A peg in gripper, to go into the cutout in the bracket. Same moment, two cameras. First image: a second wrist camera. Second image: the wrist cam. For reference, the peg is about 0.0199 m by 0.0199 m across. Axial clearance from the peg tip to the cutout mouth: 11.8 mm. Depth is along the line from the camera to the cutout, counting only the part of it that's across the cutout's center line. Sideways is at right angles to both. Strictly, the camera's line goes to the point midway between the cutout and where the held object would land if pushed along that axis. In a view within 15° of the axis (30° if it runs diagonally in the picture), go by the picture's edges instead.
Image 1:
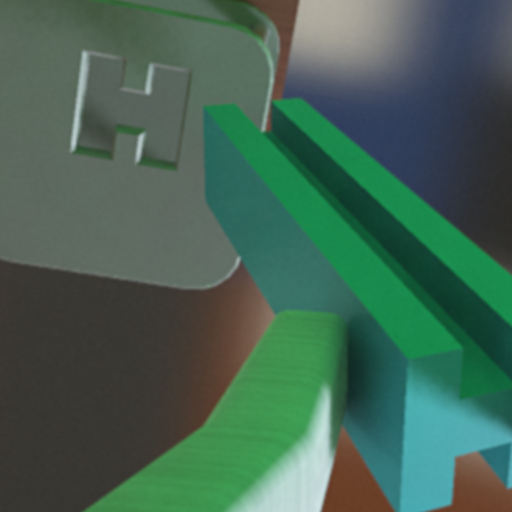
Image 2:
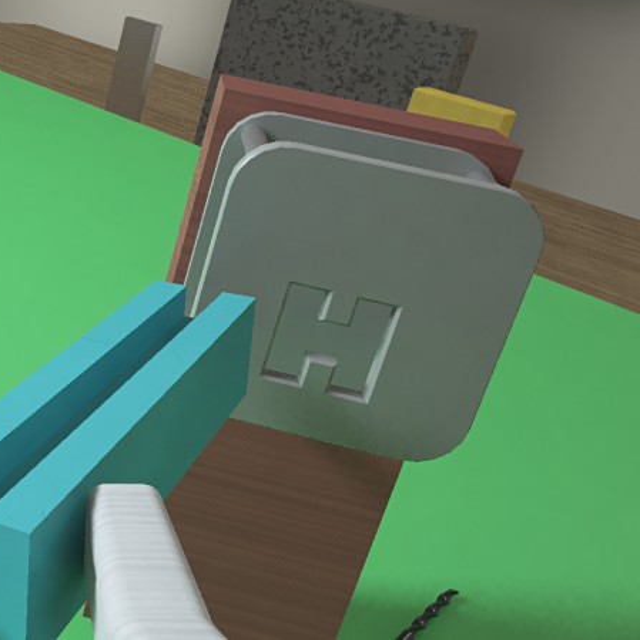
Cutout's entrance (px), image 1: [131, 112]
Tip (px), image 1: [253, 149]
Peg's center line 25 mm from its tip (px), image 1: [291, 193]
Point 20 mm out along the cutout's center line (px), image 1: [110, 138]
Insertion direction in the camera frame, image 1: [-0.07, -0.28, 0.96]
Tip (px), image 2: [200, 336]
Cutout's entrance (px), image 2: [328, 343]
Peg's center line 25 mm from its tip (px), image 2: [156, 380]
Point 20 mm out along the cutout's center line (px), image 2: [344, 386]
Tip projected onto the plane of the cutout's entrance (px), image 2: [199, 314]
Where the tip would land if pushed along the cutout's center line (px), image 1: [257, 133]

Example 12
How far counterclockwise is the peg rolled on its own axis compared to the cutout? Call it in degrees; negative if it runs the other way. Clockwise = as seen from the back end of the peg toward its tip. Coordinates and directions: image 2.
10.2

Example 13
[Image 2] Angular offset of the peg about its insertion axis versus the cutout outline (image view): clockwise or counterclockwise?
counterclockwise

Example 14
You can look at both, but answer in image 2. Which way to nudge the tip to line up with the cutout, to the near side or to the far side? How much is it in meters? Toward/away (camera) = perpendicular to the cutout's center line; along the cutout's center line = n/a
Far side, 0.0113 m

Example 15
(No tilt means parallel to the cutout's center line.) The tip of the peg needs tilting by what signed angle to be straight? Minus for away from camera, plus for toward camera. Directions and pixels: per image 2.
+7.7°

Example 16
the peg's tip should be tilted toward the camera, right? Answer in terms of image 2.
yes

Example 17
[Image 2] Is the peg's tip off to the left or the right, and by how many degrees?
The right, 17.8°

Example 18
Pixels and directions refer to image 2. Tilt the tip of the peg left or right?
Left
